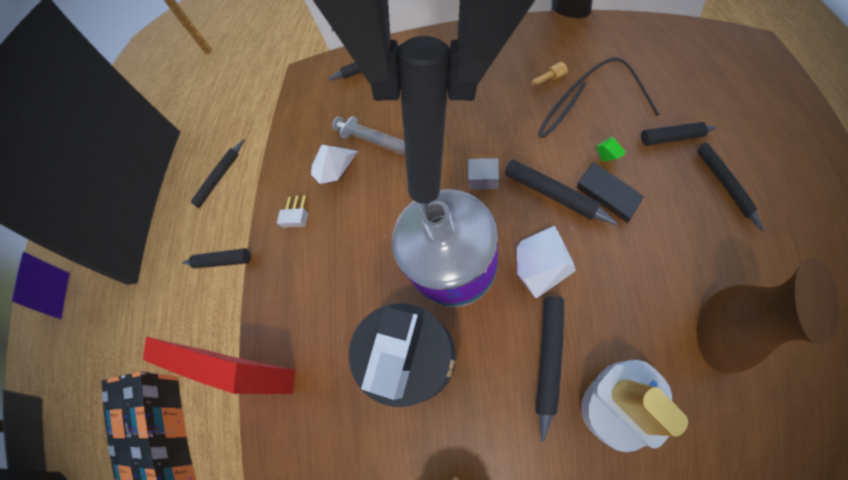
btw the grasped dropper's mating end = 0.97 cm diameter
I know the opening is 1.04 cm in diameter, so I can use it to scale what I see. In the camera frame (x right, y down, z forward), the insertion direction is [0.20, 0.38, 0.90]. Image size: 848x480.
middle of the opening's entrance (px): (434, 213)
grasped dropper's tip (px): (423, 209)
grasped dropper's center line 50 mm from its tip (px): (423, 146)
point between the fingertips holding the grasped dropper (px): (423, 92)
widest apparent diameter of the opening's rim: 21 px
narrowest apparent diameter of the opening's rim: 18 px
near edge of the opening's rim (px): (438, 221)
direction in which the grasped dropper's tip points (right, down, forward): [0.00, 0.39, 0.92]
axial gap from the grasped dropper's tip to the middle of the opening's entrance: 1.4 mm
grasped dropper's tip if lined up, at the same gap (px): (434, 211)
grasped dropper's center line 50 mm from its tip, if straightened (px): (397, 148)
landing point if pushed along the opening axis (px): (424, 211)
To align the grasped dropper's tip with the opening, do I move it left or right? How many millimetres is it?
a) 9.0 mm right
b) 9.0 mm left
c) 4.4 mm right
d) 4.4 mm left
c
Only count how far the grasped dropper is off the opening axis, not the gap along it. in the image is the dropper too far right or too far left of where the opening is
too far left
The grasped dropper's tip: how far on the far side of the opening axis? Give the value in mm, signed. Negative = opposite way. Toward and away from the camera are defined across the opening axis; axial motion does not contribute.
3.1
